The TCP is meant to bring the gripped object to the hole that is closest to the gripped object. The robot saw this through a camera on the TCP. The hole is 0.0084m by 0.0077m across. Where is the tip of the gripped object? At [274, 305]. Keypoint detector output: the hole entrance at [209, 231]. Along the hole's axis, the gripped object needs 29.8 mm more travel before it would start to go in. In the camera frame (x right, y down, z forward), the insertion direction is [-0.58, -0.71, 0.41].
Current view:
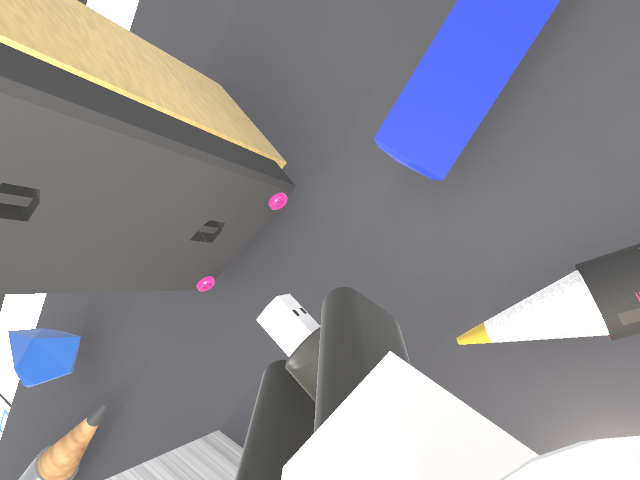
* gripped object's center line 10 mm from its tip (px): [302, 337]
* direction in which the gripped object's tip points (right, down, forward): [-0.68, -0.64, 0.35]
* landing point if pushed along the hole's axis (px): [212, 216]
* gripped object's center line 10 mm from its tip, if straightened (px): [298, 340]
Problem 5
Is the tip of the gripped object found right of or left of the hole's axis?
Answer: right
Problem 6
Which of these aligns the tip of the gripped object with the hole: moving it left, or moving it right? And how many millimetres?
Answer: left, 3 mm
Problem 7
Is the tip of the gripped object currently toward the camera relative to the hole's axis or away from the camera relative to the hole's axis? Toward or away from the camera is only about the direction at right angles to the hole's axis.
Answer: toward
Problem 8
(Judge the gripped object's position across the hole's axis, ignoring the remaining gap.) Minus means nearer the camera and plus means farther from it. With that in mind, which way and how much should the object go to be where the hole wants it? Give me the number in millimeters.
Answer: +5 mm
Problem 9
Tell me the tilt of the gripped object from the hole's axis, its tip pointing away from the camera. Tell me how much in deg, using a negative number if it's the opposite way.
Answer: -2
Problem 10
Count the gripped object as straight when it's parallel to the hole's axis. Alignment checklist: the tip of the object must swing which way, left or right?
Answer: right
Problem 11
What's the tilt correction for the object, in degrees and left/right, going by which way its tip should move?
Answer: 7° right
